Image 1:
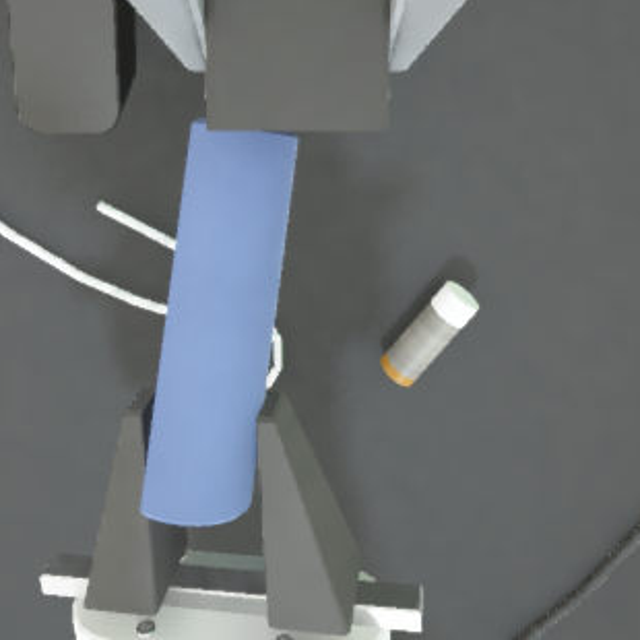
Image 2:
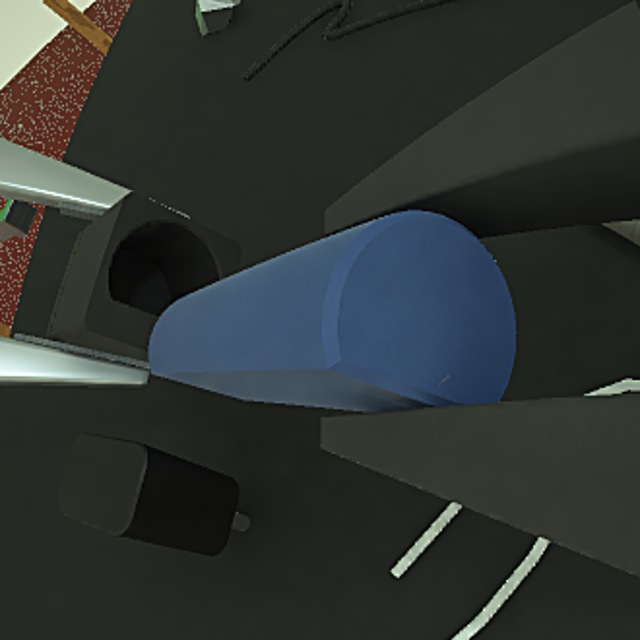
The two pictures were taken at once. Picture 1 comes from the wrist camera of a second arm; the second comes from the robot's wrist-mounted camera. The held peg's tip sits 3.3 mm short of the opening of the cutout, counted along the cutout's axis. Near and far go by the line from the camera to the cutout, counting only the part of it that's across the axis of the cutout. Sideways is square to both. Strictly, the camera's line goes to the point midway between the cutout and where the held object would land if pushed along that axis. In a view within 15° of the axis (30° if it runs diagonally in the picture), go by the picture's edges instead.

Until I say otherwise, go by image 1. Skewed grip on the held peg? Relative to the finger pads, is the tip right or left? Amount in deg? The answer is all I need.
8 degrees right
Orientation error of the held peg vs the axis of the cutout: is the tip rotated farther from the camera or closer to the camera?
farther
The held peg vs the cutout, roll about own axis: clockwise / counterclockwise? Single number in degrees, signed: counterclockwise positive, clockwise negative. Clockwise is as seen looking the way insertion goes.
1
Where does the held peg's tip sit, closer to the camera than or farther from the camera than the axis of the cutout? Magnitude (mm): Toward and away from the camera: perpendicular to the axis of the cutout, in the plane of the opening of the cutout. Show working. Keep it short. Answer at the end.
Image 1: tip at (235, 125), cutout at (297, 119)
Image 2: tip at (206, 353), cutout at (168, 281)
Let g be the gap along the axis, d the offset away from image 1's camera, and s the offset to the right in image 1
s ≈ -13.9 mm
In image 1 it looks 1.5 mm out along the axis: 0.99 g - 0.13 d - 0.01 s = 1.5
In image 2 it looks 19.8 mm across the axis (down is positive): 0.7 d - 0.71 s = 19.8
Solving: g = 3.2 mm, d = 14.2 mm
So: 14.2 mm farther
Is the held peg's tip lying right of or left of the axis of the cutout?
left
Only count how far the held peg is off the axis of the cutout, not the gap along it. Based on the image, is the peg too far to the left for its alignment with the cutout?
Yes
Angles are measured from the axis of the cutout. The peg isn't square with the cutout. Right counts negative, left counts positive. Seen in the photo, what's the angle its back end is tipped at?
8°
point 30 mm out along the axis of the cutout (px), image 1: (297, 252)
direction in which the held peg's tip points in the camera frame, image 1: [0.13, -0.99, 0.03]
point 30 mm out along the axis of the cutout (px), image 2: (236, 253)
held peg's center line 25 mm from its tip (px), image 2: (243, 348)
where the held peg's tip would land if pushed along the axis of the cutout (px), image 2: (199, 354)
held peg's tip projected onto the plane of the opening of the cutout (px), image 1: (235, 111)
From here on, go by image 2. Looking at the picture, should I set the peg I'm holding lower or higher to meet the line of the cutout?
higher
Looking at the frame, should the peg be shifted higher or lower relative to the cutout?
Higher
